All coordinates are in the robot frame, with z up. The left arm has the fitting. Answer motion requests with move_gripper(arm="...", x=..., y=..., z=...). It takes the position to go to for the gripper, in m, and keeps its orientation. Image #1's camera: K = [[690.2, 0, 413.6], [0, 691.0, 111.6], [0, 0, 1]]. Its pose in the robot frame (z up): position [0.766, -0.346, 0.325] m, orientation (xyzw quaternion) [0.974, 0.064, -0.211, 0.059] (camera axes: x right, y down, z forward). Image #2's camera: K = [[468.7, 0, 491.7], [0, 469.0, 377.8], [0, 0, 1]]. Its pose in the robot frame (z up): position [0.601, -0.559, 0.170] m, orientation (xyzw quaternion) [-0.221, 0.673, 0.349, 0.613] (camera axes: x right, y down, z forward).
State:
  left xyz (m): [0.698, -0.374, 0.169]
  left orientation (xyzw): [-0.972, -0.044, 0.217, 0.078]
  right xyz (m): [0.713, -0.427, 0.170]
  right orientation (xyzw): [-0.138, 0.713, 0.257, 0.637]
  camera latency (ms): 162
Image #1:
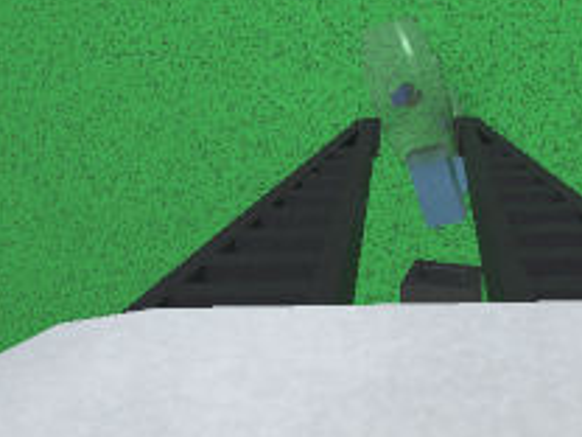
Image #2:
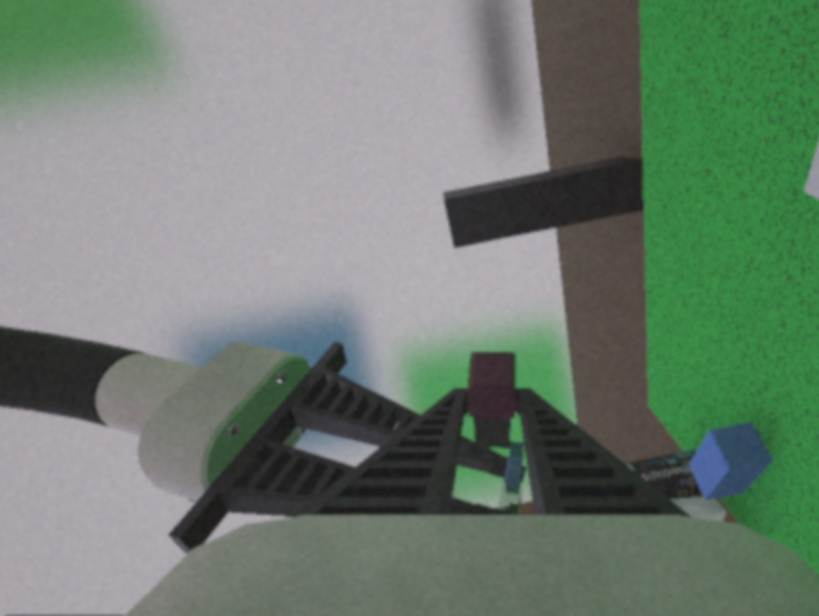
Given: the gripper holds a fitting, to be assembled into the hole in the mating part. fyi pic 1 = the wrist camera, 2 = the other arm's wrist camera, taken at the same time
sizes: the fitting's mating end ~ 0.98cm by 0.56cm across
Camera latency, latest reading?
162 ms
